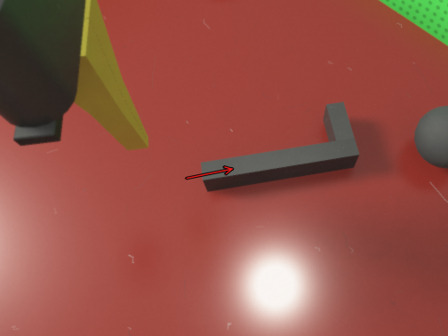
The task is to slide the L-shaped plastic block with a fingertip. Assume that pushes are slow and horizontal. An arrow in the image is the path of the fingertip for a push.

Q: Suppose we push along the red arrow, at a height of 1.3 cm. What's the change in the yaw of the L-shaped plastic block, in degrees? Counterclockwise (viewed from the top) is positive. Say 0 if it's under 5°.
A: 0
